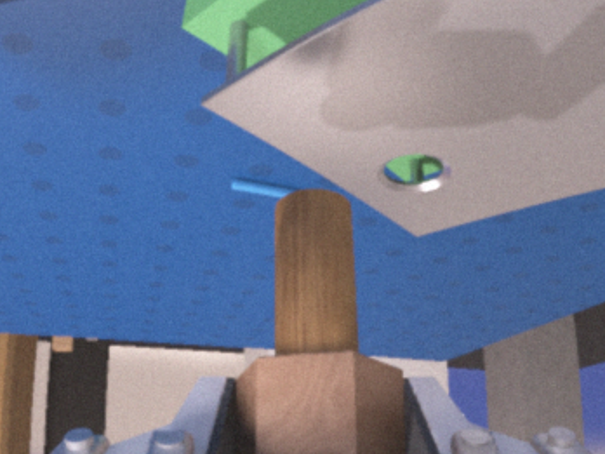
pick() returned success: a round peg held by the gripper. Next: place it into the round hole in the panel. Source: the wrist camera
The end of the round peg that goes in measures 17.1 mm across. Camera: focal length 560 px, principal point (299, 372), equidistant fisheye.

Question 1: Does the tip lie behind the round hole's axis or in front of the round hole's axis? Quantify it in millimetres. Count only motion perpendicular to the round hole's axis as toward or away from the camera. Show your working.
Tip at (313, 209), round hole at (414, 174)
Gap along the axis ≈ 25.0 mm
Pushed straight in, it lands at (311, 120)
Its miss has a component of 58.8 px toward the viewer
Scale that way ≈ 2.03 px/mm
Offset = 58.8 / 2.03 = 29.0 mm
Answer: in front, 29.0 mm

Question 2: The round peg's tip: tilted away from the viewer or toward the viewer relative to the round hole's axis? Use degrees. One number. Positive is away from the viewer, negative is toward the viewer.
4

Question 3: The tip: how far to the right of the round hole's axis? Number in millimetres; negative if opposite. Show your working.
Tip at (313, 209), round hole at (414, 174)
Gap along the axis ≈ 25.0 mm
Pushed straight in, it lands at (311, 120)
Its miss has a component of 98.1 px to the left
Scale that way ≈ 3.78 px/mm
Offset = 98.1 / 3.78 = 26.0 mm
Answer: -26.0

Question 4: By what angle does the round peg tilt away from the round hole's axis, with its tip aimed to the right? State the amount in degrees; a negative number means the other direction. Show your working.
Tip at (313, 209)
50 mm back along its center line: (318, 432)
If it were straight, that would be at (315, 434)
The difference has a component of 4.7 px to the right
At about 4.99 px/mm, that's 4.7 / 4.99 = 0.9 mm
Its rear end leans asin(0.9 / 50) = 1° that way, so its tip points to the left
Answer: -1

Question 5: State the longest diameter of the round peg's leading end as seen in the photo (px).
76 px

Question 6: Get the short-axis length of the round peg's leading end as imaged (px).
39 px
